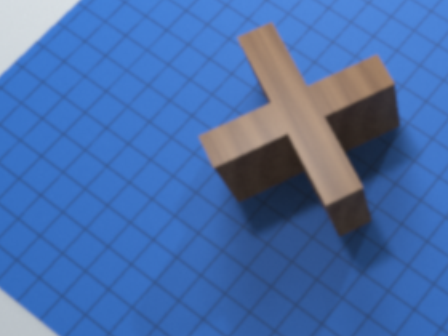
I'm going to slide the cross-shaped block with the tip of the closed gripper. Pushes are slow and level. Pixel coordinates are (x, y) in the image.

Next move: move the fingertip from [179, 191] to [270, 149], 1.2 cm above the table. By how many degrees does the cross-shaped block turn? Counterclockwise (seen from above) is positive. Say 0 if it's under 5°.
0
